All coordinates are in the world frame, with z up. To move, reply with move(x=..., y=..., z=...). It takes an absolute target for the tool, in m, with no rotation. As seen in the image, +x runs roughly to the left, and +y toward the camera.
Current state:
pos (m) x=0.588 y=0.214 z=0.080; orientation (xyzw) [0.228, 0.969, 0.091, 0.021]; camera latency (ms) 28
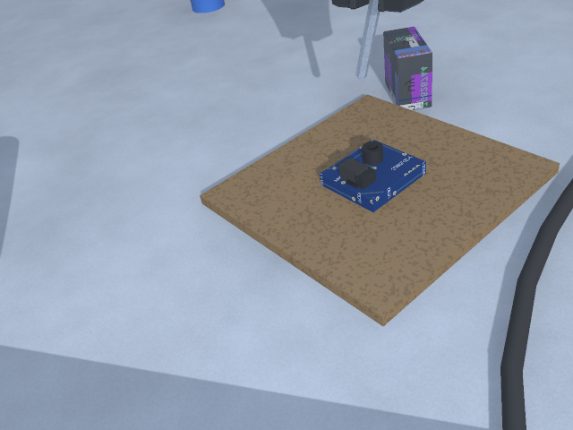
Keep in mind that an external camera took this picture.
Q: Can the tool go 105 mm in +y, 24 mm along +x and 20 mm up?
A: move(x=0.612, y=0.319, z=0.100)
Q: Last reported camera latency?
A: 28 ms
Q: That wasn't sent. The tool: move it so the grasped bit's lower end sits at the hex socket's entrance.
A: move(x=0.586, y=0.209, z=0.046)
